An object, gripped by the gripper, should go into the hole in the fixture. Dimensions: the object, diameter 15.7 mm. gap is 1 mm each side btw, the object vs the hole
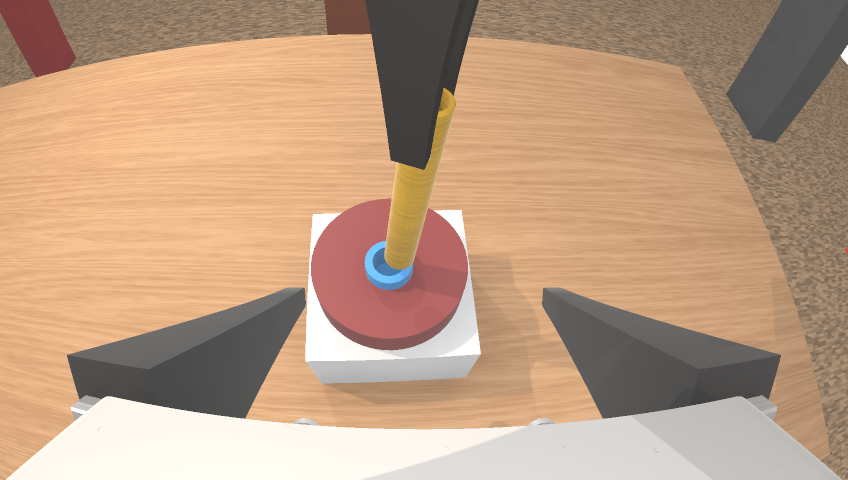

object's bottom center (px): [399, 255]
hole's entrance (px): [389, 261]
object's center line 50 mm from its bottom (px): [410, 201]
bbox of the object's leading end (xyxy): [384, 242, 414, 269]
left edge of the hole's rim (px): [372, 261]
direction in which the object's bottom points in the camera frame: [-0.14, 0.49, 0.86]
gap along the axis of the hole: 9.7 mm
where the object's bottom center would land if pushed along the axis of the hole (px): [399, 264]
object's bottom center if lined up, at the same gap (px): [388, 252]

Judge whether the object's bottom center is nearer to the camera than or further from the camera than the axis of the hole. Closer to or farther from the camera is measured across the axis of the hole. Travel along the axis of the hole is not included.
nearer

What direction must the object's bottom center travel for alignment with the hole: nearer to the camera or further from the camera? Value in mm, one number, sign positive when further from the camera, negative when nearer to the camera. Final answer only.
+2.1

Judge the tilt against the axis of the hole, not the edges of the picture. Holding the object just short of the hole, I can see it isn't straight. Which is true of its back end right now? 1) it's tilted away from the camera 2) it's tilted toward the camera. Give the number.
2

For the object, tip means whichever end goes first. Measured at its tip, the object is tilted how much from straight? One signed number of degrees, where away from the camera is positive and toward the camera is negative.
+2°

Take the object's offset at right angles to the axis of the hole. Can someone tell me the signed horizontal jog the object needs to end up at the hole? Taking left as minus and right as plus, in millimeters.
-5.5 mm

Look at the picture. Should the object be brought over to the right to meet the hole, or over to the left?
left
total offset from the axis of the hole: 5.8 mm
